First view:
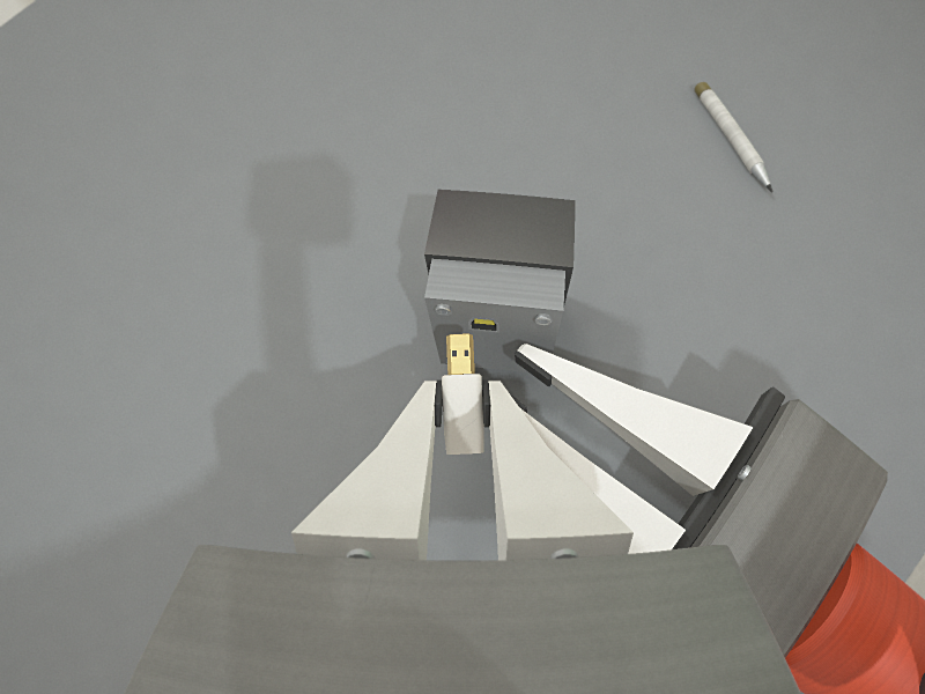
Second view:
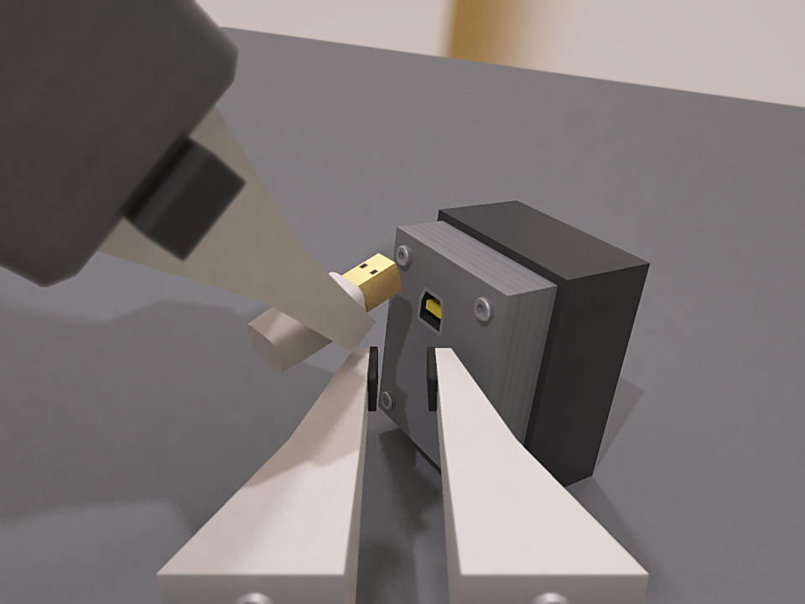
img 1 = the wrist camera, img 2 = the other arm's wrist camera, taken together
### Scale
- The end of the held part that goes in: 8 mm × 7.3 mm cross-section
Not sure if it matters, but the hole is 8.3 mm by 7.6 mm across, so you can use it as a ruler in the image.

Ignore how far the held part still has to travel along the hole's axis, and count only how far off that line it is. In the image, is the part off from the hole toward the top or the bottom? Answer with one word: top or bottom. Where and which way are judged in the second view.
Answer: top
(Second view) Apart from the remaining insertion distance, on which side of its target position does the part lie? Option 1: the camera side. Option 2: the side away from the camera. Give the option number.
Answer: 2
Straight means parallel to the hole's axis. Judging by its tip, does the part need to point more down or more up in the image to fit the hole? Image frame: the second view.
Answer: down
